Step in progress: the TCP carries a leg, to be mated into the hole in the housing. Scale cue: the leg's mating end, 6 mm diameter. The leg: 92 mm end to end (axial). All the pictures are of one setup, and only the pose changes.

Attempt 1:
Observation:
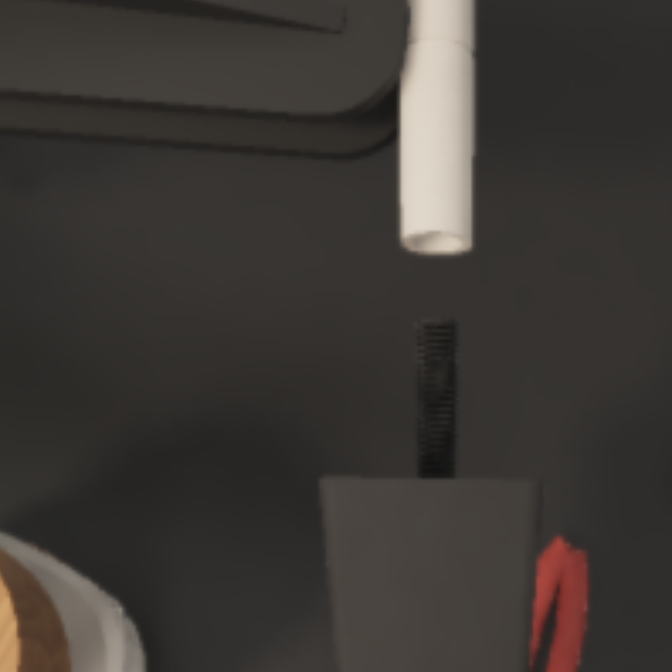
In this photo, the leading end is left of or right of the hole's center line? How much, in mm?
0 mm
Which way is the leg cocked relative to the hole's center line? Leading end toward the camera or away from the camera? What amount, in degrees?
0°
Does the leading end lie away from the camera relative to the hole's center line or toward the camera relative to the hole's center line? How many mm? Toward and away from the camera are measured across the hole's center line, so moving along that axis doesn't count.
0 mm
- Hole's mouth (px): (436, 243)

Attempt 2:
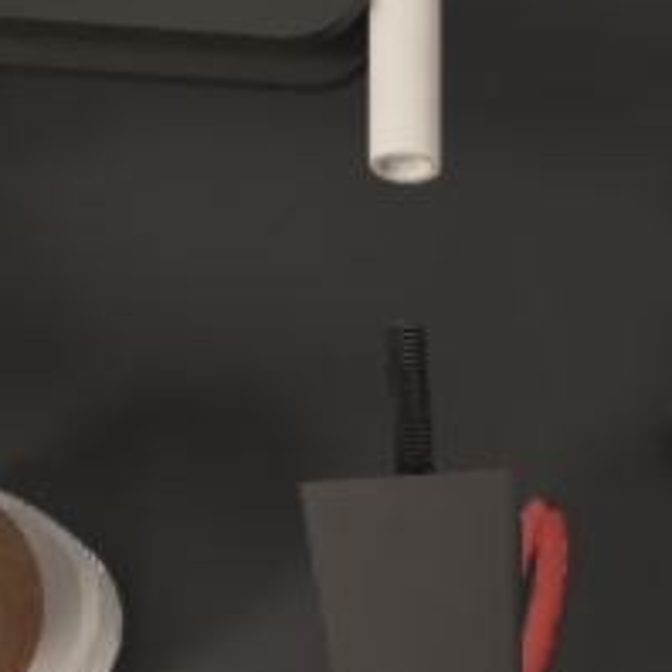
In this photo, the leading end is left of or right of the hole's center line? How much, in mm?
0 mm
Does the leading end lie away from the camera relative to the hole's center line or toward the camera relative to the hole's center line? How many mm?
1 mm toward
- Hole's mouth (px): (405, 167)

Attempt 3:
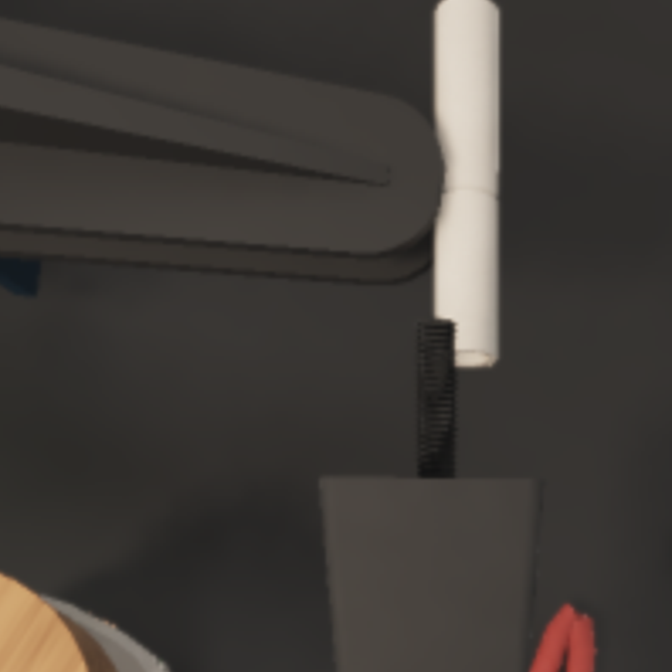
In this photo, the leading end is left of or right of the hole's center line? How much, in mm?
4 mm left
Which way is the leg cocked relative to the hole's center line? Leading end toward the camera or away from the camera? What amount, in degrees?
3° toward
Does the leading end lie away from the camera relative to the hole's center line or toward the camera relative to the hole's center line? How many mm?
21 mm toward
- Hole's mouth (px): (466, 358)

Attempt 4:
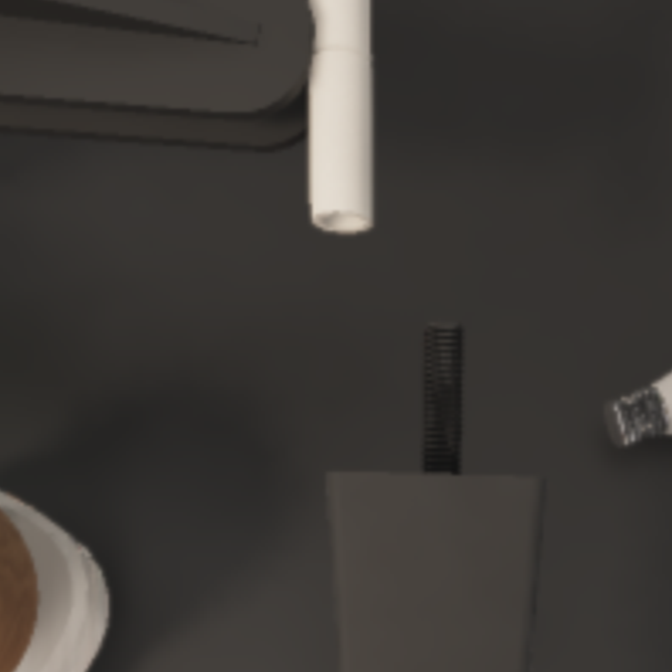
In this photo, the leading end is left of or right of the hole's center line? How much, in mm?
15 mm right
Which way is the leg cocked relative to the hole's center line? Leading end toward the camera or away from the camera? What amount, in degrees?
3° away
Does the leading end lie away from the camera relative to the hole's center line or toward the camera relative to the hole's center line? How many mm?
27 mm toward
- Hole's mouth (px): (342, 221)

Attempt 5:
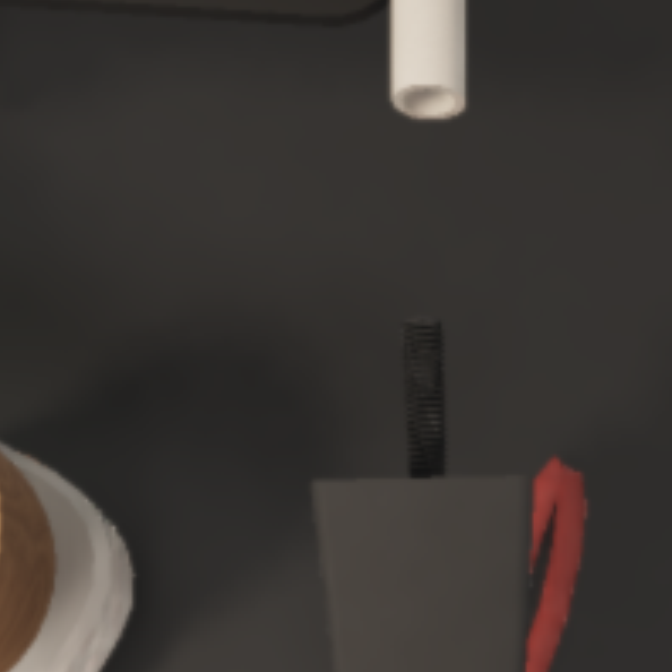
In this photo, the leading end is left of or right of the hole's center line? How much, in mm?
1 mm left
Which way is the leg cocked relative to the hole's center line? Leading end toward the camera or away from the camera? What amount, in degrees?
1° toward
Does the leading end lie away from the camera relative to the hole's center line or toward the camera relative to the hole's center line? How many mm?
1 mm away
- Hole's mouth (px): (428, 102)

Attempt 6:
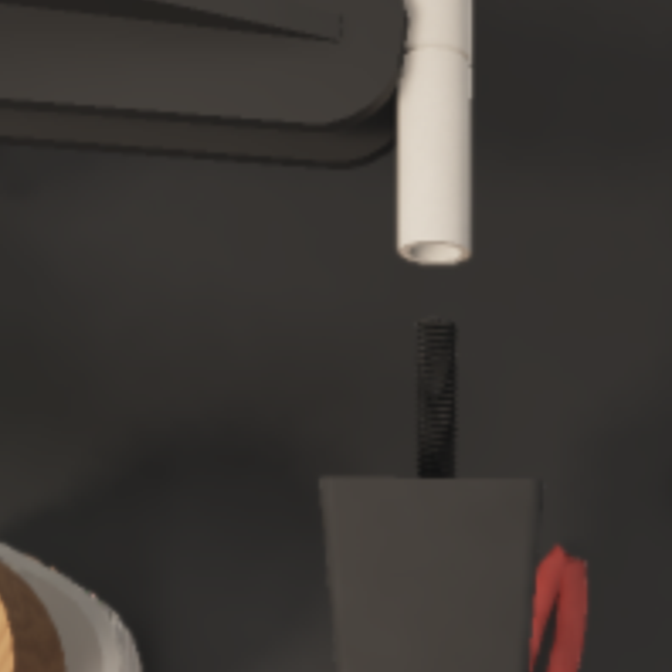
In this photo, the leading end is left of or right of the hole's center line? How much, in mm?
0 mm
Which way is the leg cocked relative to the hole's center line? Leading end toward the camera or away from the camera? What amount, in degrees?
0°
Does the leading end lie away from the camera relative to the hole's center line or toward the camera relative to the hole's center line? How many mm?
1 mm away
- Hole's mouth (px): (434, 252)

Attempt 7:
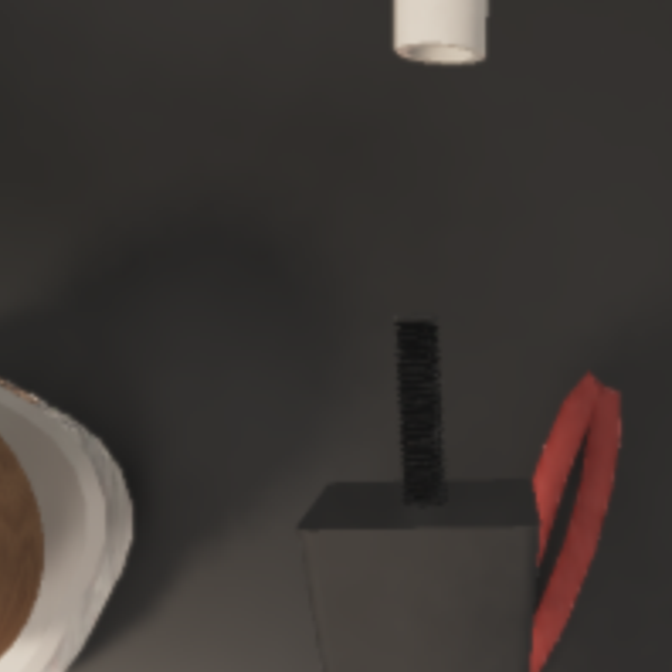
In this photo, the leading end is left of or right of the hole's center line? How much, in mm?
3 mm left
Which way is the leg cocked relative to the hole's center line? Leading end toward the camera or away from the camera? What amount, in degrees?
2° toward
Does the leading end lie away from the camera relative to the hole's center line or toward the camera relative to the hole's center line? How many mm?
3 mm away
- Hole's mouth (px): (440, 53)

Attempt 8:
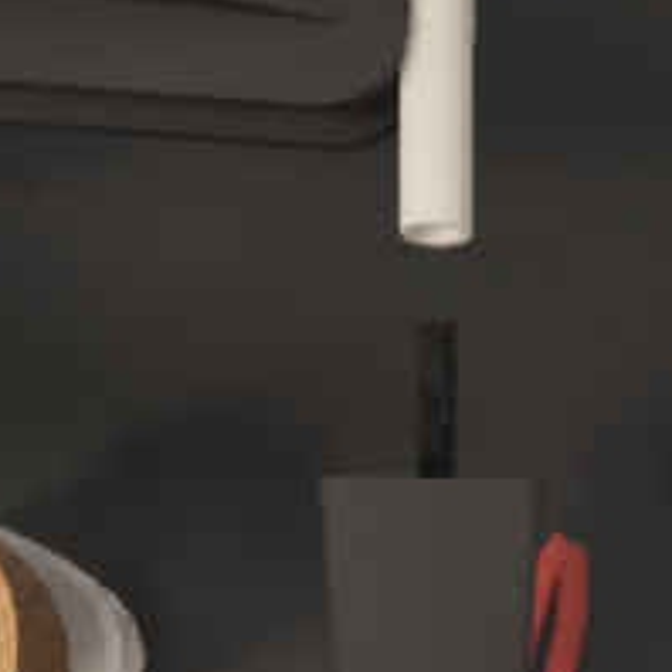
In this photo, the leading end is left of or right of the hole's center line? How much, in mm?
0 mm
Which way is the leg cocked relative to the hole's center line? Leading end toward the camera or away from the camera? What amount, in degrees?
0°
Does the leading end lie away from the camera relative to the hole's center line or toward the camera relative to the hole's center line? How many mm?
0 mm
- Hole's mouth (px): (436, 233)
